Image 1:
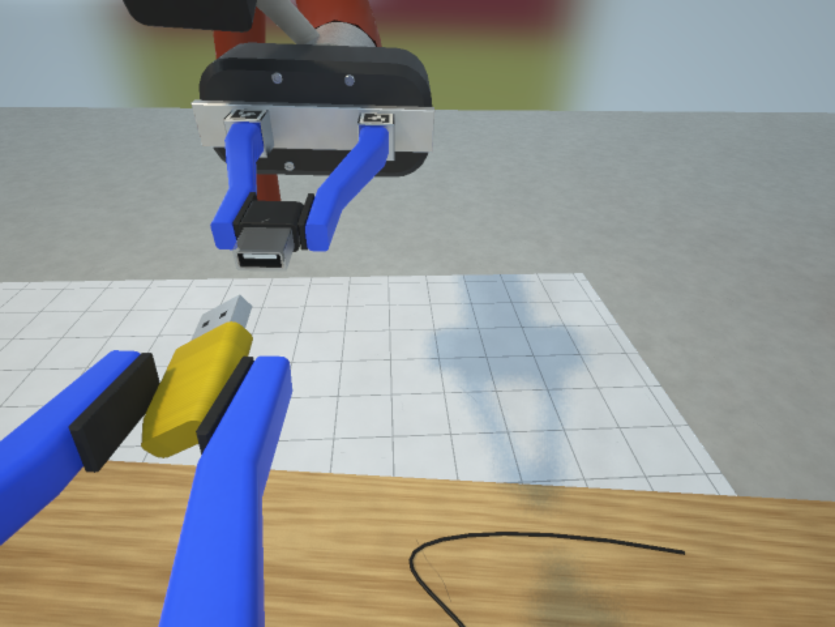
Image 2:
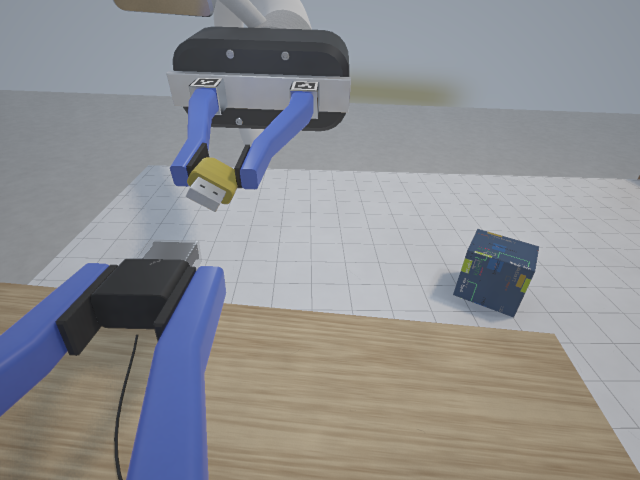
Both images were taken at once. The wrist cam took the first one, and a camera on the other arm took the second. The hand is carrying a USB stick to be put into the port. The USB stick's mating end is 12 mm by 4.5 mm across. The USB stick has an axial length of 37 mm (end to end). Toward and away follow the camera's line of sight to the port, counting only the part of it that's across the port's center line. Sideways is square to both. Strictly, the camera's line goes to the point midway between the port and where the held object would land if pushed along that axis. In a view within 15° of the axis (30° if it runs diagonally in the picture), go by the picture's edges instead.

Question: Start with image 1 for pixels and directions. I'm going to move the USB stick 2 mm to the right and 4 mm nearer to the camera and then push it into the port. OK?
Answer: No. That move goes the wrong way. Swing the USB stick's rear end 2° to the left, pivoting on its tip. Roll it 31° clockwise, as seen from its rear end. Move the USB stick 2 mm to the right and 4 mm further from the camera. Then guide it straight in.

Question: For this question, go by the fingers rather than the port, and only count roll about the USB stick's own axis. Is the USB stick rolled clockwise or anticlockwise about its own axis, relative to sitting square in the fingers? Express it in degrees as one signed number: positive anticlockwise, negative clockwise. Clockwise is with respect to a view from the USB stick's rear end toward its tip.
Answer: 31

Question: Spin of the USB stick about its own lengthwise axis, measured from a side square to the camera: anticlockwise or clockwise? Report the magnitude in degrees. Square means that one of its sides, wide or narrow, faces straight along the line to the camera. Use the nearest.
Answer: Clockwise, 32°
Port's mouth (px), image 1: (259, 260)
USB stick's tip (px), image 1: (227, 310)
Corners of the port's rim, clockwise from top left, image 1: (236, 253), (279, 253), (282, 267), (240, 267)
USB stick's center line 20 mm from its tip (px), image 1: (204, 370)
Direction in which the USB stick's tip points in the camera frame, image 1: [-0.07, -0.64, 0.77]
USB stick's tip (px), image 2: (202, 200)
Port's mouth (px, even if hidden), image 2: (175, 250)
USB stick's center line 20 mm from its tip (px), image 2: (214, 181)
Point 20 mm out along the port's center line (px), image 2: (196, 222)
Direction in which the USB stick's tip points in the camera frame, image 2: [0.04, 0.48, -0.88]
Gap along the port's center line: 29 mm
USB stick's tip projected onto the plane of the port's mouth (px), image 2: (174, 237)
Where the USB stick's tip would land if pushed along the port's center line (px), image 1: (256, 247)
